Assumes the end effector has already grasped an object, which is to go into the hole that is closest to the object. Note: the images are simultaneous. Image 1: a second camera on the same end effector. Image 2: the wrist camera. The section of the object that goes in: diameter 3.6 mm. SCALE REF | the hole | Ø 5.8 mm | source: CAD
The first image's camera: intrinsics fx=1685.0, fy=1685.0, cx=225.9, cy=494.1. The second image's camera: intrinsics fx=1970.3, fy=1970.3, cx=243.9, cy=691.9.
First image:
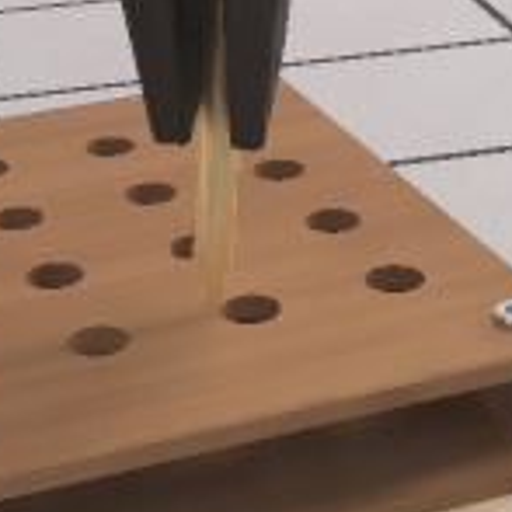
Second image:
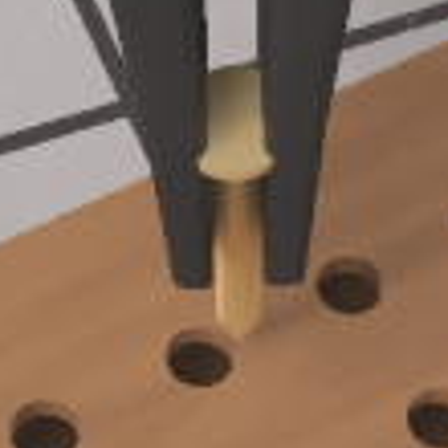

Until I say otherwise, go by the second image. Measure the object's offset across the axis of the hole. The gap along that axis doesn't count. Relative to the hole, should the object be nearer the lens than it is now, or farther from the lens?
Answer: Nearer

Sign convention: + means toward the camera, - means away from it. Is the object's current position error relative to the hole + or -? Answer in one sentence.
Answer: The error is -.

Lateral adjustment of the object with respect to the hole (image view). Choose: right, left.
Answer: Left

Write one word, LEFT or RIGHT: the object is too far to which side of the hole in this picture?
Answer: RIGHT

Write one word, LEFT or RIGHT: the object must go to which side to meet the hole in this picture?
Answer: LEFT

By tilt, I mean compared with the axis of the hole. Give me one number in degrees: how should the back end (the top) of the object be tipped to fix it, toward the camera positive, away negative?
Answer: -8°

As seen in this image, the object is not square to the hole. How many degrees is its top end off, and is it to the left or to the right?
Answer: 3 degrees, to the left

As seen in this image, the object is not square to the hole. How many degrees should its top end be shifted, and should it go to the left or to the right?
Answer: 3 degrees, to the right
